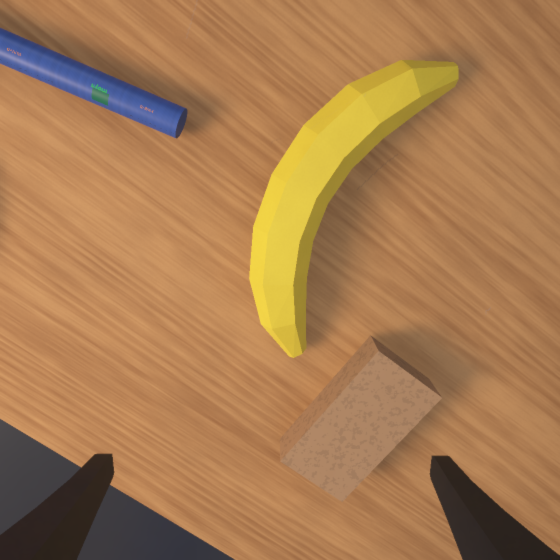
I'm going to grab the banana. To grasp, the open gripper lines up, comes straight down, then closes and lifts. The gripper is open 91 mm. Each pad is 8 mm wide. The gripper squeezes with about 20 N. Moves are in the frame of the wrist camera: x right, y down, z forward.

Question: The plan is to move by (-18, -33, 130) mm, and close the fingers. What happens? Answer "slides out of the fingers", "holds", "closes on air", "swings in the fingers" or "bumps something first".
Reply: holds

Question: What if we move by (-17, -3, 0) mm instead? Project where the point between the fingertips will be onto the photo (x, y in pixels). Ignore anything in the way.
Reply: (212, 454)

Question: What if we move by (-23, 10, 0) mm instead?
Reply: (191, 499)
